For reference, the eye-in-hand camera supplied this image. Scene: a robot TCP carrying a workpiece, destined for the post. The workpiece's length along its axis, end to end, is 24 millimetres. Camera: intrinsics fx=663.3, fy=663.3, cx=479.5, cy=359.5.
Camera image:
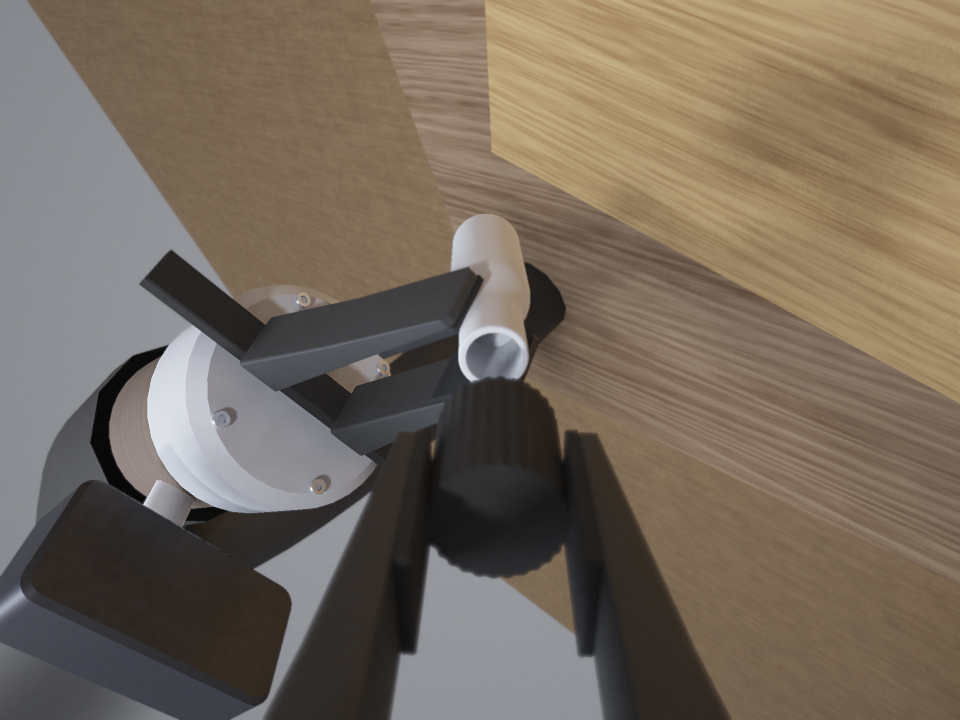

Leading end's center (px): [497, 428]
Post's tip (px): [493, 358]
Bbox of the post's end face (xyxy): [459, 326, 528, 388]
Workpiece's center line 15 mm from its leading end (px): [497, 484]
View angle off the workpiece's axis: 33.2 degrees
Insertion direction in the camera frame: [-0.01, -0.46, 0.89]
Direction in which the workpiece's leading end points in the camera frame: [0.02, -0.46, 0.89]
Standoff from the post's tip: 20.3 mm
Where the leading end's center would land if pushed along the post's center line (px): [493, 370]
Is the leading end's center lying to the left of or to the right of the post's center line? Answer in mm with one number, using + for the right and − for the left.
-0.2
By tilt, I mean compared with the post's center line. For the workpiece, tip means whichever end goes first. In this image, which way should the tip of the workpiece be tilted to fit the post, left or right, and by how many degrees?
Left, 2.2 degrees
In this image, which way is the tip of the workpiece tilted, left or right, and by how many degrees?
Right, 2.2 degrees
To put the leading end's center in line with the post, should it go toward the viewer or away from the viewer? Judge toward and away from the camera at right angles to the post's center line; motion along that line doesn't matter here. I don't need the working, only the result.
Toward
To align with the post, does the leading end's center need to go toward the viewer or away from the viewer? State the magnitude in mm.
Toward, 2.7 mm
